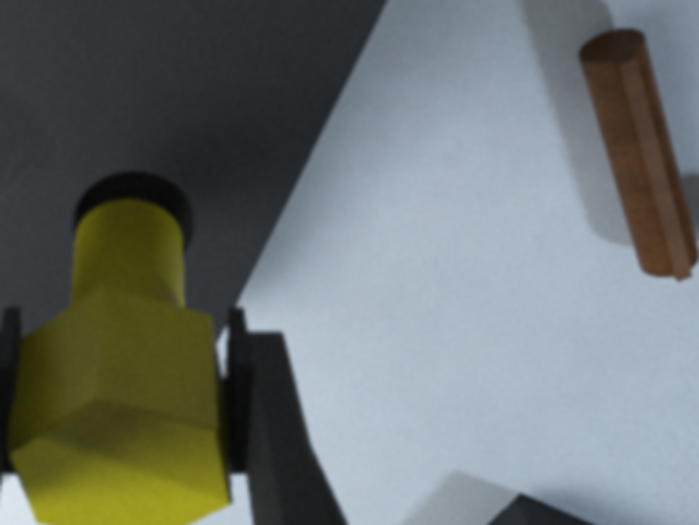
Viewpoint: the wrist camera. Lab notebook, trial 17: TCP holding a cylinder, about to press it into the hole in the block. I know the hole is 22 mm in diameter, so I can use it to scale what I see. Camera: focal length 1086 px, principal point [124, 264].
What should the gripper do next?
Tilt the cylinder's tail end 8° nearer to the camera, pivoting on its tip. Shift the cylinder 5.8 mm further from the camera. Then slide it straight in.
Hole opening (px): [133, 225]
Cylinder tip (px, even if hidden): [129, 234]
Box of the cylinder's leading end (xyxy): [88, 202, 169, 265]
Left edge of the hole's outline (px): [72, 225]
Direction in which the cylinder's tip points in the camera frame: [0.02, -0.65, 0.76]
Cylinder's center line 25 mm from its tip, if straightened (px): [129, 322]
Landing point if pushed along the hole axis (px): [128, 196]
